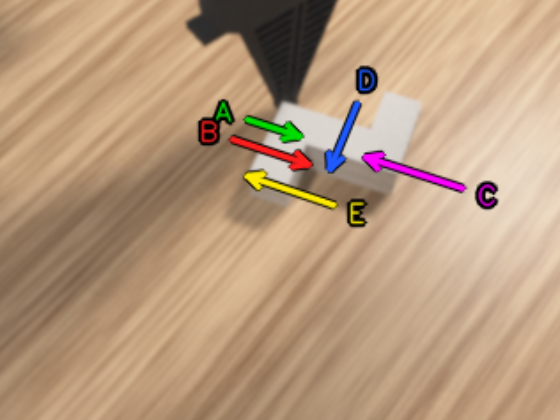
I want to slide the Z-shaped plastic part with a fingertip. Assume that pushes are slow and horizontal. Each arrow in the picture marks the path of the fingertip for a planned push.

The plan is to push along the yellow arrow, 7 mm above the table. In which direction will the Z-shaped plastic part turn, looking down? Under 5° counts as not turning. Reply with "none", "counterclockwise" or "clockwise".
clockwise
